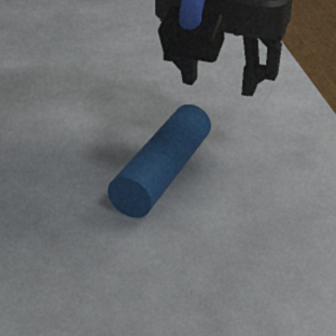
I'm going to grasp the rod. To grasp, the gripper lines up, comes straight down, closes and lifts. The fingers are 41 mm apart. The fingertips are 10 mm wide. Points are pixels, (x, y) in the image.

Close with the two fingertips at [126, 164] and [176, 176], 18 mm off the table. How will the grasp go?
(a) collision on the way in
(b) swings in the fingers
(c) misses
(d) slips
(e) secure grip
e
